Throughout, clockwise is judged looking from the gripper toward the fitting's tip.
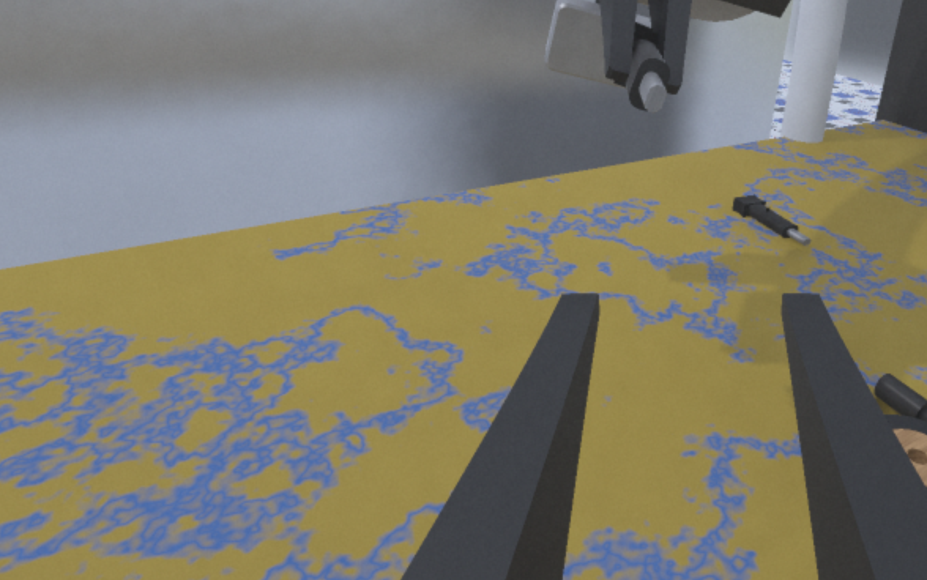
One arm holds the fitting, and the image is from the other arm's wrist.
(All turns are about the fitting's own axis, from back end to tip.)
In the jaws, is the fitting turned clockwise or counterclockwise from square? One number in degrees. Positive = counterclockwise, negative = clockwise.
6
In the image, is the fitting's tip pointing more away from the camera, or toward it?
Toward
